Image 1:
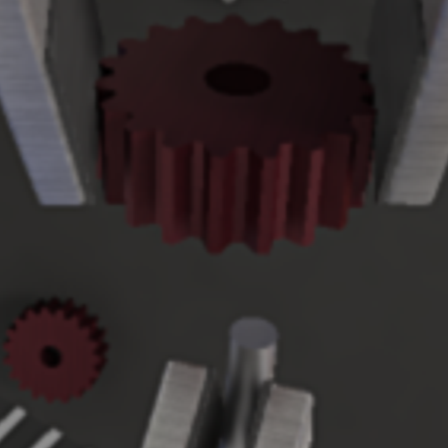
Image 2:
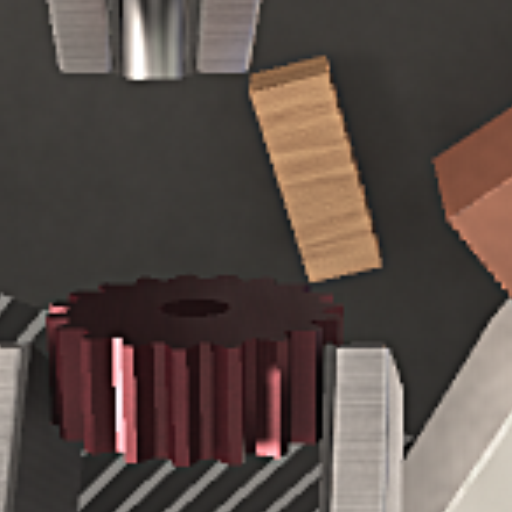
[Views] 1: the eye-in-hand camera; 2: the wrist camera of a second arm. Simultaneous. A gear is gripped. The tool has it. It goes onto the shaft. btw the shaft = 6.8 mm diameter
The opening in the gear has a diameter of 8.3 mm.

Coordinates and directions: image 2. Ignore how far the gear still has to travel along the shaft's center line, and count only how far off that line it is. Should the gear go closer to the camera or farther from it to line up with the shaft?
Farther
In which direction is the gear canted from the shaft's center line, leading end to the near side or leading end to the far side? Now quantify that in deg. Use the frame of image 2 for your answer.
1° to the far side
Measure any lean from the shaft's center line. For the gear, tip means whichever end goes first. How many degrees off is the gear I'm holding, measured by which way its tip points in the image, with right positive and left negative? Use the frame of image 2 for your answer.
-2°
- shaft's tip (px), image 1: (254, 333)
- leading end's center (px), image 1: (233, 170)
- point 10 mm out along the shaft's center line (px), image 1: (260, 278)
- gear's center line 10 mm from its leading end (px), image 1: (236, 102)
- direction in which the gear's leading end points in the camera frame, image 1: [-0.04, 0.77, 0.63]
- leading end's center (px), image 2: (195, 307)
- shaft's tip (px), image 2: (154, 76)
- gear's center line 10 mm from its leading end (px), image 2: (196, 387)
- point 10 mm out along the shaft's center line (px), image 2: (154, 161)
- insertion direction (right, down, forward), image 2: [0.00, -0.99, -0.16]
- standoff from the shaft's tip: 27.3 mm
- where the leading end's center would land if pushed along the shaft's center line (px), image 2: (196, 77)
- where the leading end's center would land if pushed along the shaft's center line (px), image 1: (219, 331)
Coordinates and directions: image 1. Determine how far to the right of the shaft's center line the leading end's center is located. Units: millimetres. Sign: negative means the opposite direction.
-4.9
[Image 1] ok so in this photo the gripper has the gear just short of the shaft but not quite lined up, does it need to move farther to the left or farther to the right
farther to the right
